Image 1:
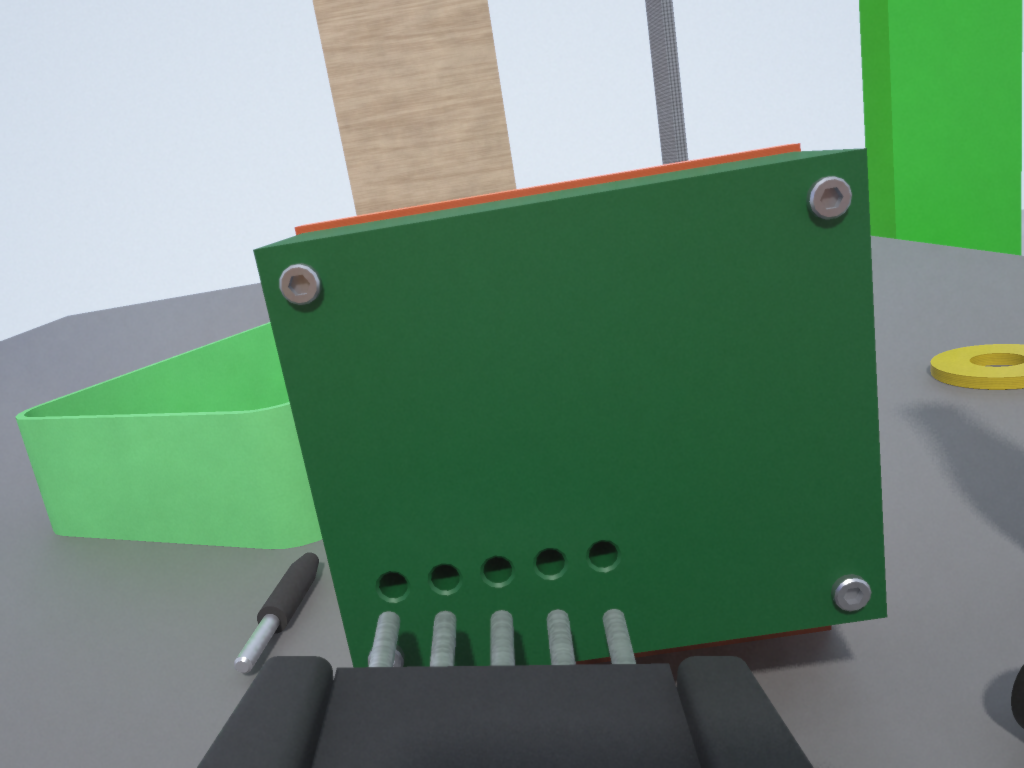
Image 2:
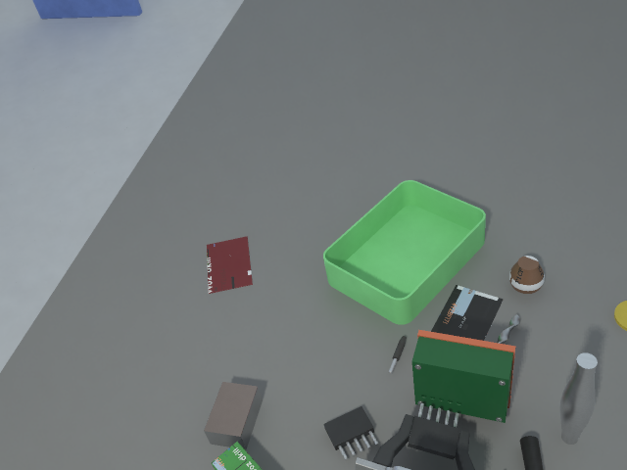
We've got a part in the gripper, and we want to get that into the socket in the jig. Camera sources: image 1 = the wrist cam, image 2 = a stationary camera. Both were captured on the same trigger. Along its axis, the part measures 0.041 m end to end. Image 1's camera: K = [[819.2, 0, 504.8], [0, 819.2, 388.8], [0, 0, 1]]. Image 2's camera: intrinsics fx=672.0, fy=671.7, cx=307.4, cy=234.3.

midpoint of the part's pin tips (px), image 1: (501, 619)
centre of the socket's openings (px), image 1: (497, 571)
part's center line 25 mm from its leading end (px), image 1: (505, 755)
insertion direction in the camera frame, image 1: [0.00, -0.26, 0.96]
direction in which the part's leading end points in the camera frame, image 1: [-0.02, -0.36, 0.93]
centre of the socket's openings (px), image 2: (441, 399)
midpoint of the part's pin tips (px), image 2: (439, 408)
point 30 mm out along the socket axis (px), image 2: (434, 428)
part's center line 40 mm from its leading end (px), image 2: (431, 450)
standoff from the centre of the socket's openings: 7.2 mm
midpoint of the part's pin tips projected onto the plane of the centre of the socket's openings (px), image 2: (441, 402)
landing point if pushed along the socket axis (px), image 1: (501, 593)
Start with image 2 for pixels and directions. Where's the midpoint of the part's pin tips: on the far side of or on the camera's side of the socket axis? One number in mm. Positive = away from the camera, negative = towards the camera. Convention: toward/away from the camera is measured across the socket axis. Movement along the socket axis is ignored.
3.7
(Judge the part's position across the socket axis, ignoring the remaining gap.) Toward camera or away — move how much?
3.7 mm toward the camera.
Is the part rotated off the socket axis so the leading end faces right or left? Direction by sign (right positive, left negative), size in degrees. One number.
-1
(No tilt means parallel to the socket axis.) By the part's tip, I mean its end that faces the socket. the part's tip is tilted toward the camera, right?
yes
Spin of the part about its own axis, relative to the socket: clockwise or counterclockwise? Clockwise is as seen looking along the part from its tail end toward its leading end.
clockwise
